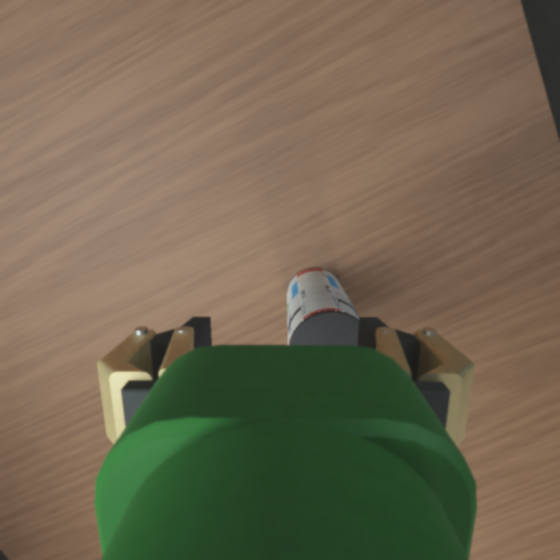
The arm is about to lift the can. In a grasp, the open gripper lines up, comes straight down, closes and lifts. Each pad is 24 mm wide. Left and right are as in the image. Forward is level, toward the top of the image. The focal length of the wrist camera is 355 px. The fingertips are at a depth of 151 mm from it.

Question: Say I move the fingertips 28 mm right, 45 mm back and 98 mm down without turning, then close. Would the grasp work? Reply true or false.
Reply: true

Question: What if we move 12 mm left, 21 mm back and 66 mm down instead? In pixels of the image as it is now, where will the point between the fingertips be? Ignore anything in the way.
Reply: [265, 331]

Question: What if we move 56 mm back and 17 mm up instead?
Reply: [284, 484]

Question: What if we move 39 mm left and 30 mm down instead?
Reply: [207, 318]

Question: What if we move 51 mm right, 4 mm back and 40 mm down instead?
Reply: [380, 320]

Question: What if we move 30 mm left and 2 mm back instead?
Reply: [215, 346]

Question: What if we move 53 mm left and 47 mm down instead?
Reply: [189, 307]

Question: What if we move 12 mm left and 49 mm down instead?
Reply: [262, 306]

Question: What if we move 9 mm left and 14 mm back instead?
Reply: [264, 372]
